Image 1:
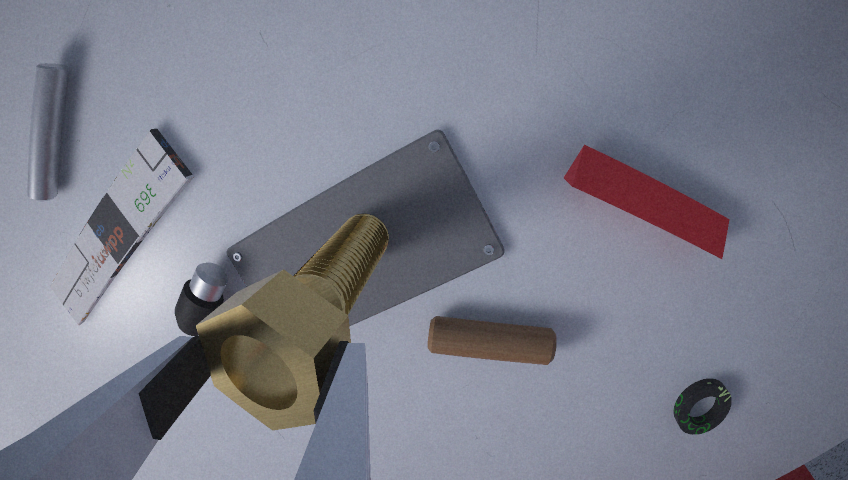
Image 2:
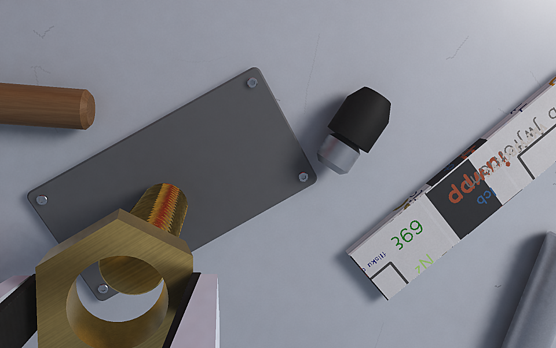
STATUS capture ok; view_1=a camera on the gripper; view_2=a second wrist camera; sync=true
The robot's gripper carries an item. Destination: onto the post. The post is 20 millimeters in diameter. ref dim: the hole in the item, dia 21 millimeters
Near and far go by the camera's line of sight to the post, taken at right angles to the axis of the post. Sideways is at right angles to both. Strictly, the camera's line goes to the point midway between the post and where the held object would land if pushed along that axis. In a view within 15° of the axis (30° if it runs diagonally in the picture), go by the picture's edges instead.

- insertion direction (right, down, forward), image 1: [0.11, -0.30, 0.95]
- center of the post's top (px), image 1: (311, 308)

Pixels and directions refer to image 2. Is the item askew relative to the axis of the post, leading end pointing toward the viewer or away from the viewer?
away

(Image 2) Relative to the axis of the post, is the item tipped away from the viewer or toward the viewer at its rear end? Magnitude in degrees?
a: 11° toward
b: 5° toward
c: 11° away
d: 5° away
a
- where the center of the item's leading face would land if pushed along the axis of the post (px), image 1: (311, 310)

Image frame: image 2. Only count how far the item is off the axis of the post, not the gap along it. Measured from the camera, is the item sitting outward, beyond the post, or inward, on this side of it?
Inward

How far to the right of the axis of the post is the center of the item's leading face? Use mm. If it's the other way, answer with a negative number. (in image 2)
-0.5

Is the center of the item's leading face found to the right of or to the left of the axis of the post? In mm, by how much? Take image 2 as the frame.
0.5 mm left
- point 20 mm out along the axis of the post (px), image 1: (284, 343)
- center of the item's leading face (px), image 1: (294, 334)
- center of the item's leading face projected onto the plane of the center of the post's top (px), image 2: (132, 261)
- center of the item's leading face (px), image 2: (121, 281)
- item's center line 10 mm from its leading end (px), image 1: (273, 356)
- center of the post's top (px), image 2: (132, 263)

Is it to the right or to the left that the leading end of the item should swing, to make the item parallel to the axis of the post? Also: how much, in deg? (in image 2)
6° right
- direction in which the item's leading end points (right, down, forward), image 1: [0.30, -0.39, 0.87]
